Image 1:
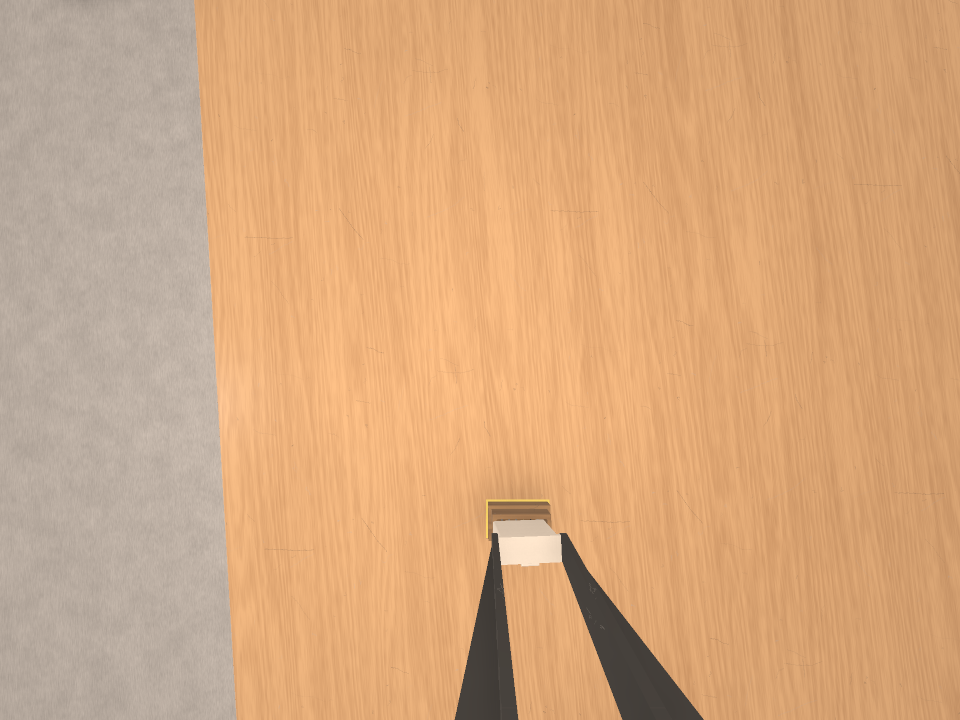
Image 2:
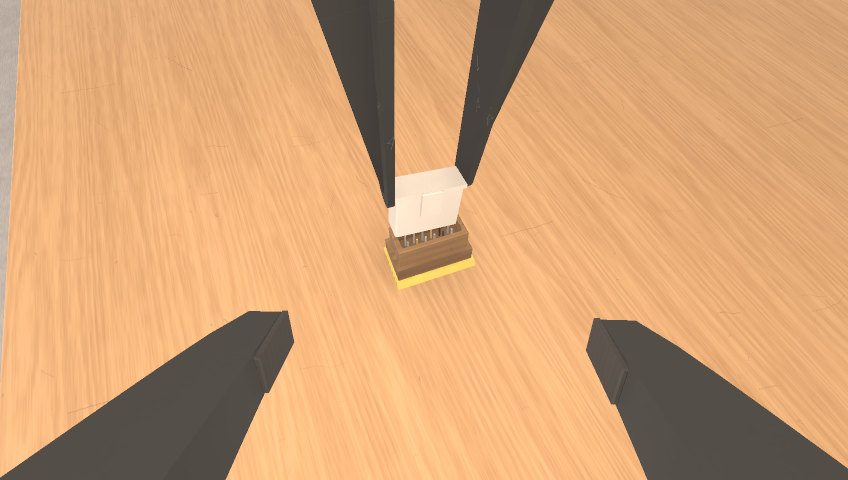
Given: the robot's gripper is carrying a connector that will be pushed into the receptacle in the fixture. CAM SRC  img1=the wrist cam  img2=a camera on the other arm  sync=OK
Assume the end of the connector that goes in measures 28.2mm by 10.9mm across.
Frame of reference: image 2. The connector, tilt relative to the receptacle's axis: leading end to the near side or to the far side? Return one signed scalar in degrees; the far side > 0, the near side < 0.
-2
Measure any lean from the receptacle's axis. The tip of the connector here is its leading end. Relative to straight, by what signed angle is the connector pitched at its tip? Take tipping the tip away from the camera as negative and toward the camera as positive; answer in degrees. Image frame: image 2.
+2°
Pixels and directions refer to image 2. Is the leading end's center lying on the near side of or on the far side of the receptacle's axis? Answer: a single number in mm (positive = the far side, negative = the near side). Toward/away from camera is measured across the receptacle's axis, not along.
0
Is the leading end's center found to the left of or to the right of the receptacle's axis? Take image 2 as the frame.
Left
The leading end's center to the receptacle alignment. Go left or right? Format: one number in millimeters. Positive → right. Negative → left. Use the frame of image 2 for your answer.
3
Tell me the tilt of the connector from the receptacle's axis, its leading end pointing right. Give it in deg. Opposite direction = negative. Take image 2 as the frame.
-5
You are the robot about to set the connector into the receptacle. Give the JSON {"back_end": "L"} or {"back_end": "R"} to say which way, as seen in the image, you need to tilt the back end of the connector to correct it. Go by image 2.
{"back_end": "L"}
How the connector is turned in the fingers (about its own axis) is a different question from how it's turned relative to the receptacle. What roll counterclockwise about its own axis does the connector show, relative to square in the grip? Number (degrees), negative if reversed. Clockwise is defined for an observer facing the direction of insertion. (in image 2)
0
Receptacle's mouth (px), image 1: (522, 529)
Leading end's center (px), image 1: (518, 531)
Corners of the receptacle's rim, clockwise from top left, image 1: (496, 518), (547, 518), (548, 540), (496, 540)
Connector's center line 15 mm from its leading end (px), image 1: (525, 542)
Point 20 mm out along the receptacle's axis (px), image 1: (527, 545)
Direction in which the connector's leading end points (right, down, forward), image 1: [-0.10, 0.18, 0.98]
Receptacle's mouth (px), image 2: (428, 229)
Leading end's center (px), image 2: (422, 221)
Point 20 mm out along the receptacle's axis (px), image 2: (428, 199)
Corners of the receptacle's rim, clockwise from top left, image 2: (394, 229), (452, 212), (462, 230), (402, 248)
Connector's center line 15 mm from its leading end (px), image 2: (425, 197)
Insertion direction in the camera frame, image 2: [0.01, 0.60, 0.80]
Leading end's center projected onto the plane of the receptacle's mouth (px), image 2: (422, 229)
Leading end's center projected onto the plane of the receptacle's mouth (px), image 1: (517, 527)
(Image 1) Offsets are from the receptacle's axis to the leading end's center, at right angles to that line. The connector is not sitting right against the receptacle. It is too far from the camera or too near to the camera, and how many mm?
Too near to the camera, by 2 mm.
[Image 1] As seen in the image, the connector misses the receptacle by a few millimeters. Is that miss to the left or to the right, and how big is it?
To the left, 2 mm
